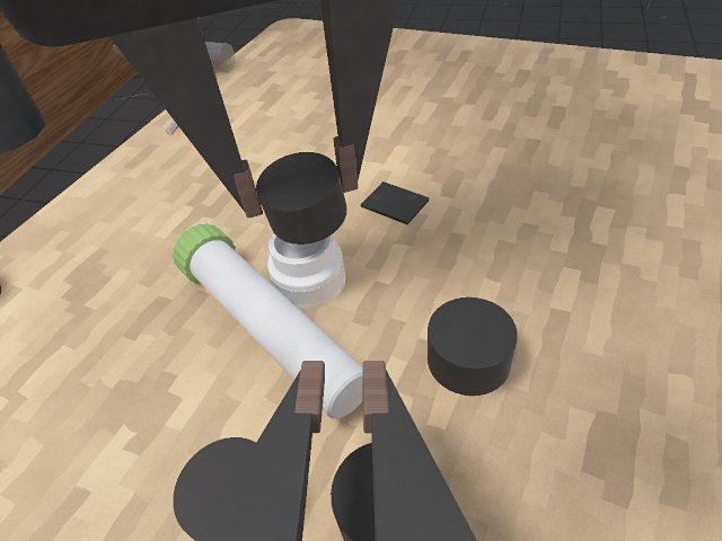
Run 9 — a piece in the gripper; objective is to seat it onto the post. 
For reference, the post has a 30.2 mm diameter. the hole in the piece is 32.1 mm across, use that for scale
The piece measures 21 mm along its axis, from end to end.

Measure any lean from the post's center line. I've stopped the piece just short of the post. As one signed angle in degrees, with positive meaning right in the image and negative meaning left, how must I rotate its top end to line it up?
5°
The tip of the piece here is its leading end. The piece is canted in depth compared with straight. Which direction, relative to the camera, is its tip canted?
Away from the camera
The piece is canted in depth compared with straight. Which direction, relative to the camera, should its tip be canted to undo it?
Toward the camera
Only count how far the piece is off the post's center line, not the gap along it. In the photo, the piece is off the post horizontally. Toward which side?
The right side
